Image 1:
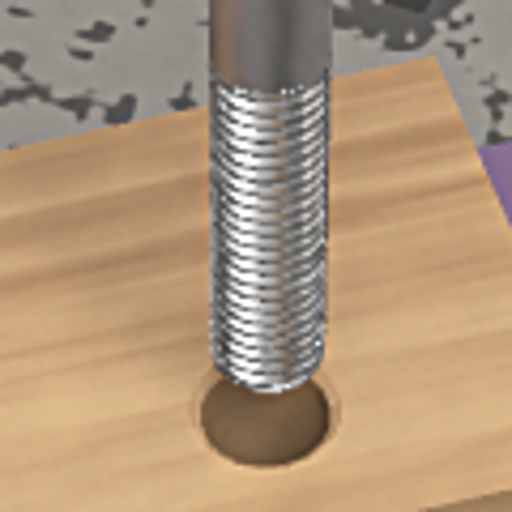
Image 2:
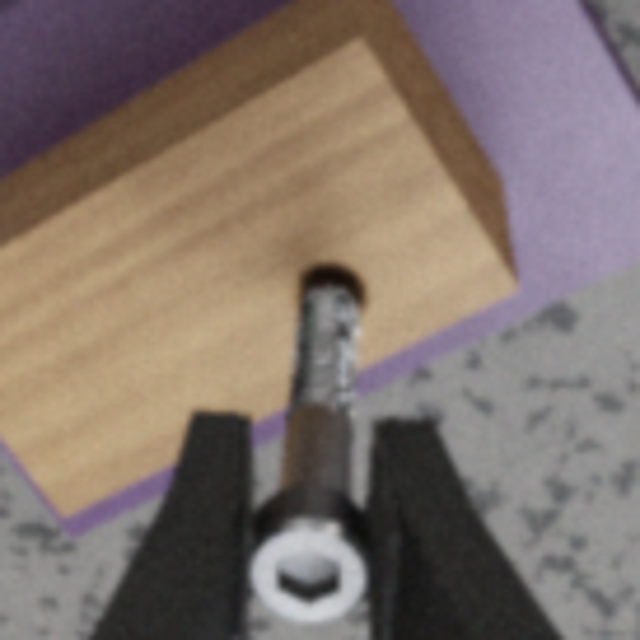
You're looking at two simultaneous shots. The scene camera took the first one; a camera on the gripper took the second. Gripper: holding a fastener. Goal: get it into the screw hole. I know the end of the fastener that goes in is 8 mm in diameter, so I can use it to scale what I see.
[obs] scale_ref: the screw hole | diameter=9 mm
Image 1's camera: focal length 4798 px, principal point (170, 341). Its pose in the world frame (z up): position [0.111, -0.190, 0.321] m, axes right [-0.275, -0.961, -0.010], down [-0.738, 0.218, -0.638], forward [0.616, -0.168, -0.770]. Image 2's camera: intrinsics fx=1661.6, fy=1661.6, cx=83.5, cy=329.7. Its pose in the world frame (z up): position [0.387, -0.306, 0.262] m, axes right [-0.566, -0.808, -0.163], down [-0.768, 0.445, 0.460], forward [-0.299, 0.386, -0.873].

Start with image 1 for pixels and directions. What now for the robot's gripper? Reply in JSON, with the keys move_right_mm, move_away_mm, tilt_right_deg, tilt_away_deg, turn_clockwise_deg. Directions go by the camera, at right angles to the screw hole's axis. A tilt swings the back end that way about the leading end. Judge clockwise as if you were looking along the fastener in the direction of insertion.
{"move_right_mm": -0.1, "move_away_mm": -0.4, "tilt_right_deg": 0, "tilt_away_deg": 0, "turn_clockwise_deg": 0}
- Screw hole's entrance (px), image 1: (265, 409)
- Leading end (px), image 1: (267, 350)
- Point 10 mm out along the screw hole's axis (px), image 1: (266, 315)
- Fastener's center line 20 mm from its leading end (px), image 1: (269, 152)
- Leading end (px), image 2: (328, 313)
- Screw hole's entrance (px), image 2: (330, 296)
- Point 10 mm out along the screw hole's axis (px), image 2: (327, 331)
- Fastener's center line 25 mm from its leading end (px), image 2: (320, 412)
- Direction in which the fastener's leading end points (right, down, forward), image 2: [0.16, -0.46, 0.87]
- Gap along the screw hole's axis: 5.8 mm
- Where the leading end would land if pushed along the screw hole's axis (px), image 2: (329, 293)
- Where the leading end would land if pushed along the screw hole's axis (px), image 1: (267, 404)
